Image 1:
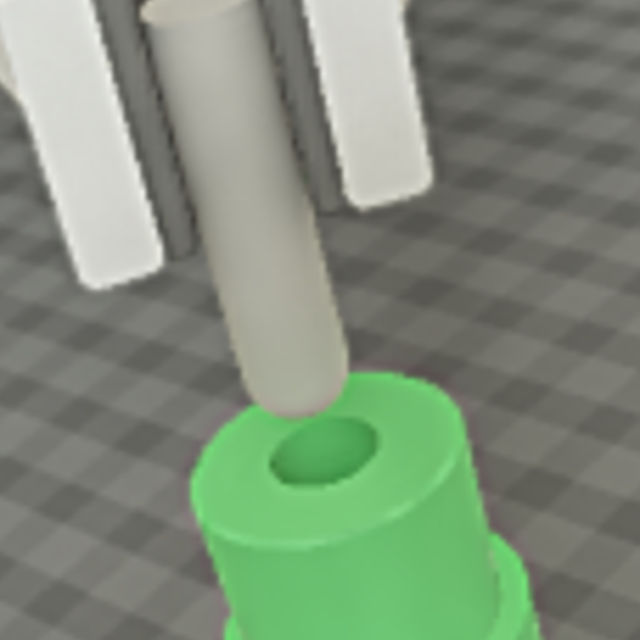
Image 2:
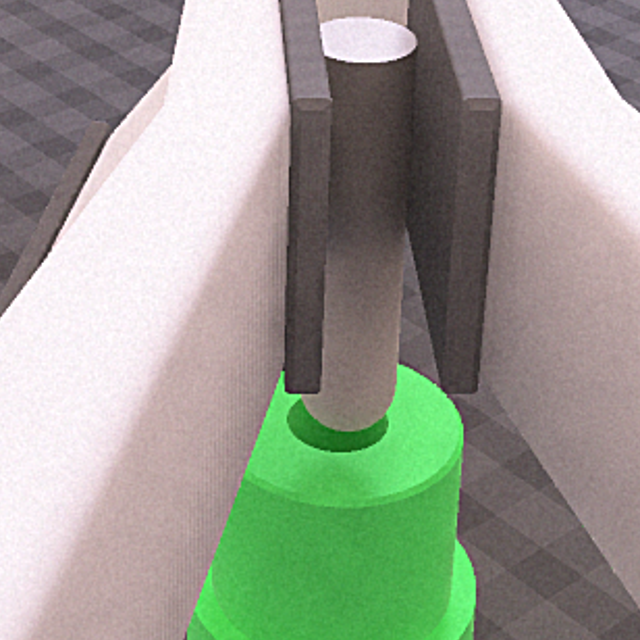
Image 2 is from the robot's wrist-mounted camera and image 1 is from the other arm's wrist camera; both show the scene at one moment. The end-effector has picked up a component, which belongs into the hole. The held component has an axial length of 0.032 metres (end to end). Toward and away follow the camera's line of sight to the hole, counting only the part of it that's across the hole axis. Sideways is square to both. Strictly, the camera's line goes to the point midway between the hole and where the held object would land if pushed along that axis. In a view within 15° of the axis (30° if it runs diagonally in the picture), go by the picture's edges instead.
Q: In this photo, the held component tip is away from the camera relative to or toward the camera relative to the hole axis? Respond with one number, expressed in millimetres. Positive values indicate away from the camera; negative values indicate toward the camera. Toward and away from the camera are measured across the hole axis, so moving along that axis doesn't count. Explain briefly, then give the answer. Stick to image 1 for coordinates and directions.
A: Image 1: tip at [307, 408], hole at [324, 452]
Image 2: tip at [345, 420], hole at [337, 420]
Let g be the gap along the axis, d the offset away from image 1's camera, and s the offset to the right in image 1
s ≈ -0.3 mm
In image 1 it looks 3.3 mm out along the axis: 0.82 g + 0.57 d = 3.3
In image 2 it looks 0.0 mm out along the axis: 0.8 g - 0.6 d - 0.07 s = 0.0
Solving: g = 2.1 mm, d = 2.8 mm
=> 2.8
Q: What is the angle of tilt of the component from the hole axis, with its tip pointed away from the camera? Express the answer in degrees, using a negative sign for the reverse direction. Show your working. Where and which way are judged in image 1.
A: If it were straight, the component would be seen about 57° from end-on
It's seen about 57° from end-on
Its upper end leans 57 - 57 = 0°
=> 0
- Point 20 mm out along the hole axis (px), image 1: [255, 204]
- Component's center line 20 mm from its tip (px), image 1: [239, 159]
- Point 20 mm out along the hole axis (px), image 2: [347, 195]
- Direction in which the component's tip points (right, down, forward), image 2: [0.00, 0.90, 0.43]
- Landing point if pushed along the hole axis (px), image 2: [344, 442]
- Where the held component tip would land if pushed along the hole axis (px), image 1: [314, 431]
